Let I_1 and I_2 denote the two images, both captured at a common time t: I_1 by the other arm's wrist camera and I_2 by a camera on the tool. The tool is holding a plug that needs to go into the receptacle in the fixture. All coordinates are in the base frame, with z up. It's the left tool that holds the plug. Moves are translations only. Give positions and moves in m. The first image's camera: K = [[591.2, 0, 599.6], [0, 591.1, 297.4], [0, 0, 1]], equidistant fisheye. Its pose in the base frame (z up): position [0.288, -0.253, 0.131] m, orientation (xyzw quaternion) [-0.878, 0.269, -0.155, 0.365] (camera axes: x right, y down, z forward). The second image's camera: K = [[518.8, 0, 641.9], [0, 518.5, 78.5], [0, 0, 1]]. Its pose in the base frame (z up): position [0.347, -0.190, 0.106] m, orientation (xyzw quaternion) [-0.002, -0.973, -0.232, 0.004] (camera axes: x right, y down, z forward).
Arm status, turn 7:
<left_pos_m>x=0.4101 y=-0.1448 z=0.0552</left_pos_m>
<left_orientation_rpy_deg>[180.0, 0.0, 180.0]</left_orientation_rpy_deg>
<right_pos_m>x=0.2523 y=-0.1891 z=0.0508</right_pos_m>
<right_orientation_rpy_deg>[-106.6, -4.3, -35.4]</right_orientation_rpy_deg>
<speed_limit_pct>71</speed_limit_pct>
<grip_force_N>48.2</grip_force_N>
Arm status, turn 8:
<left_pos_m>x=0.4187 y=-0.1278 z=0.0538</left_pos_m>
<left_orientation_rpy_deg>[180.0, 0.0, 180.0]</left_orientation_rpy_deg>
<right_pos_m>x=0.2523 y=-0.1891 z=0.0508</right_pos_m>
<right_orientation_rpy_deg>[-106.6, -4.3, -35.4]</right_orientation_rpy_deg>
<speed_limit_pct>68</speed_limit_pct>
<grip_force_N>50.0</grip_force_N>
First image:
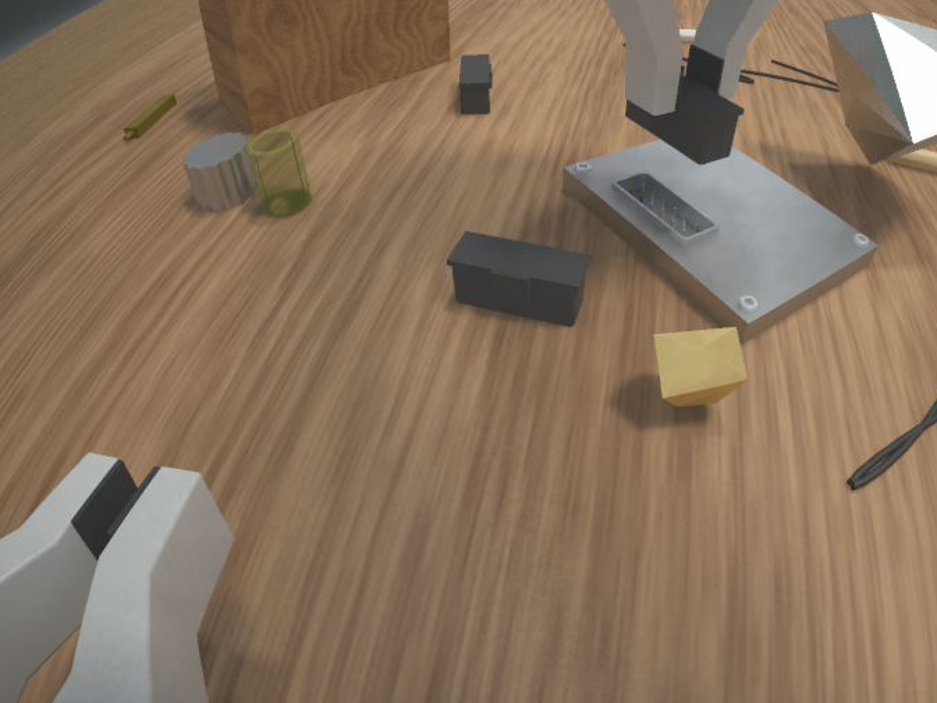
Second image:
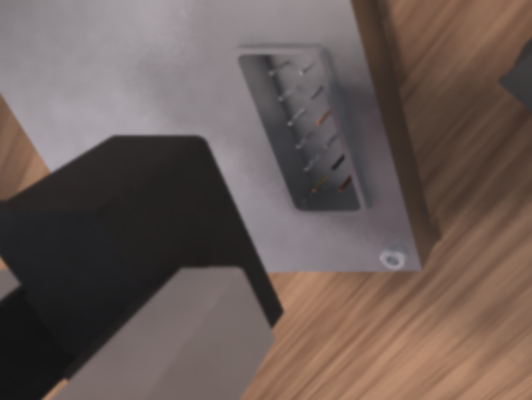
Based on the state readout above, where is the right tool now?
x=0.2523 y=-0.1891 z=0.0508

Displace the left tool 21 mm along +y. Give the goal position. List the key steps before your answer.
Now at x=0.4187 y=-0.1278 z=0.0538
Move by x=0.0000 y=0.0210 z=0.0000
x: 0.4187 + 0.0000 = 0.4187
y: -0.1278 + 0.0210 = -0.1068
z: 0.0538 + 0.0000 = 0.0538
Answer: x=0.4187 y=-0.1068 z=0.0538

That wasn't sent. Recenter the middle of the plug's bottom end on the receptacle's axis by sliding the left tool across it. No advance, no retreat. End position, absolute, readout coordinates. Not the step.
x=0.4187 y=-0.1278 z=0.0538
